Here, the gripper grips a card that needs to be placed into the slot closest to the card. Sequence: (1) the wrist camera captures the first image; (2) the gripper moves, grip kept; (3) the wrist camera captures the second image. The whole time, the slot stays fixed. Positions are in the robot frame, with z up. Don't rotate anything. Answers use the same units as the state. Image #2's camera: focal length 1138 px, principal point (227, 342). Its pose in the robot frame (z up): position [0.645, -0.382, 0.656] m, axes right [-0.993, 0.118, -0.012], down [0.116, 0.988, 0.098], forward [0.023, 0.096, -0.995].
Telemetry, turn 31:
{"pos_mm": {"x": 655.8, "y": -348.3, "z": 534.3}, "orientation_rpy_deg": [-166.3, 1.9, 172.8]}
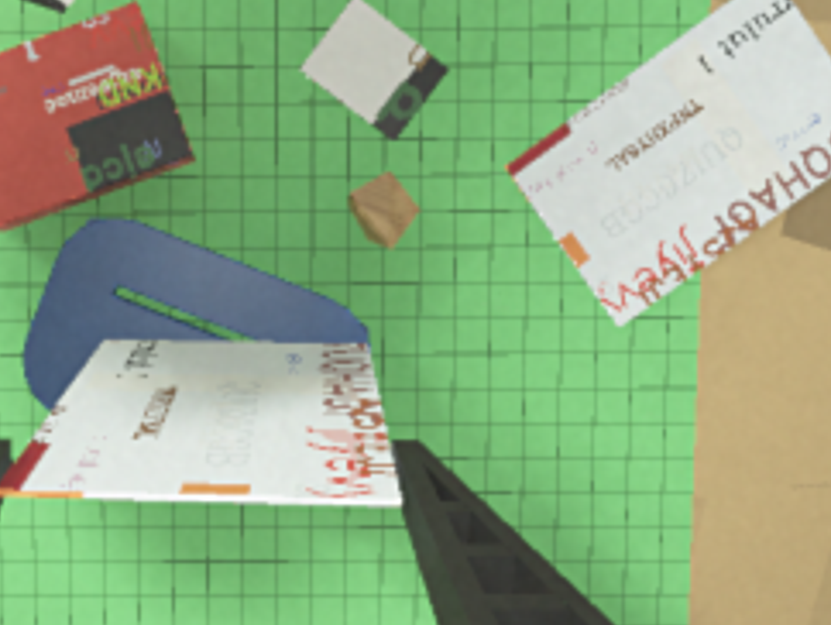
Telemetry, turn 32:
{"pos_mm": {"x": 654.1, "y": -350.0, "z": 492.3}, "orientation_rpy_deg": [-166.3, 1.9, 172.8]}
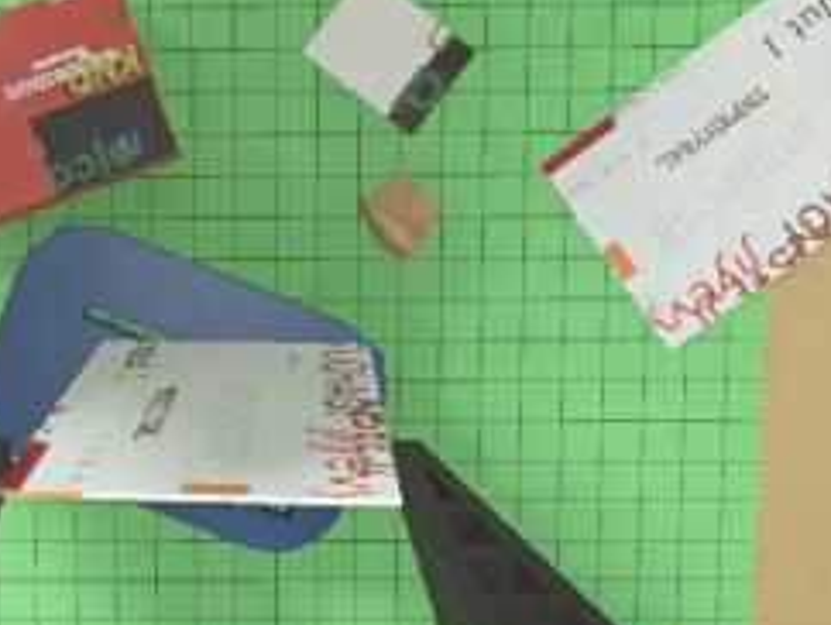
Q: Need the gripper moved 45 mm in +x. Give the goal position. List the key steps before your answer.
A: Now at {"x": 654.1, "y": -350.0, "z": 492.3}
Move by {"x": 45.0, "y": 0.0, "z": 0.0}
x: 654.1 + 45.0 = 699.1
y: -350.0 + 0.0 = -350.0
z: 492.3 + 0.0 = 492.3
Answer: {"x": 699.1, "y": -350.0, "z": 492.3}
